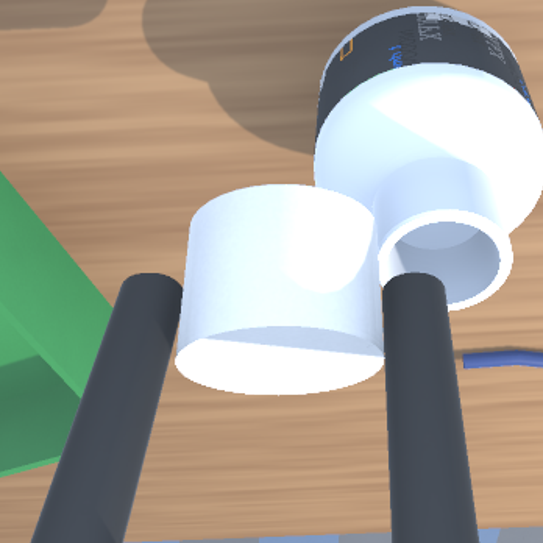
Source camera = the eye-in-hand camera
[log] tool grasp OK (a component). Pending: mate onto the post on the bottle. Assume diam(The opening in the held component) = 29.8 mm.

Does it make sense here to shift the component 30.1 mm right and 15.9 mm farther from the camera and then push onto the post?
No. Swing the component's tail end 20.8° closer to the camera, pivoting on its leading end. Then make that move, and guide it straight on.

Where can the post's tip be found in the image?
(443, 264)

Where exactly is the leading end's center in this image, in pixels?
(284, 230)

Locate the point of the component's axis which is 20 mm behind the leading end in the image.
(281, 339)

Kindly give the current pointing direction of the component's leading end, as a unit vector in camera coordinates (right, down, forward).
[-0.04, -0.79, 0.61]

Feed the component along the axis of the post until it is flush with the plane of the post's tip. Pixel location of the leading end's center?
(287, 206)
